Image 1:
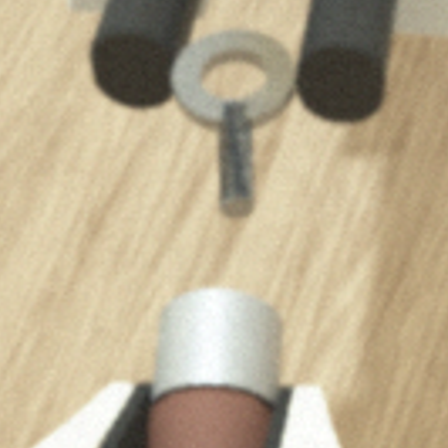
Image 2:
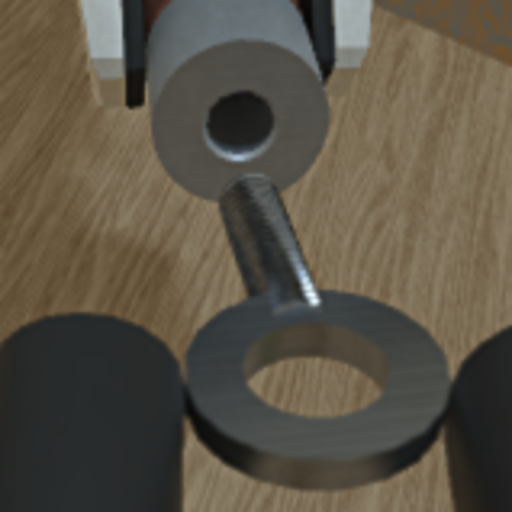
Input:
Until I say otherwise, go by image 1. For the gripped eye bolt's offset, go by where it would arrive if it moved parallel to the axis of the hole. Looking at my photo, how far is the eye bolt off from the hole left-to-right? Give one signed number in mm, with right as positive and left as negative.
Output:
+1 mm

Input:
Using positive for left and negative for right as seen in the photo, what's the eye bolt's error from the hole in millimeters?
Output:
-1 mm

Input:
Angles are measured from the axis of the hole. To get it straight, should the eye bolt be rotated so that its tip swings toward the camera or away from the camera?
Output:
Away from the camera

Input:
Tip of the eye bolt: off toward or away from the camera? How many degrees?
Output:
Toward, 1.7°

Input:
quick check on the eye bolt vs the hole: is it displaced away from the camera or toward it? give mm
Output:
toward the camera, 3 mm

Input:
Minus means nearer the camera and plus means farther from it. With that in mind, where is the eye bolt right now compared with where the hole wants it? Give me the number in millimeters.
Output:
-3 mm

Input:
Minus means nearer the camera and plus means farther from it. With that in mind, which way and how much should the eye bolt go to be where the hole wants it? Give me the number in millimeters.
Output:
+3 mm

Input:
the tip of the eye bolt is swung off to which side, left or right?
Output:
right
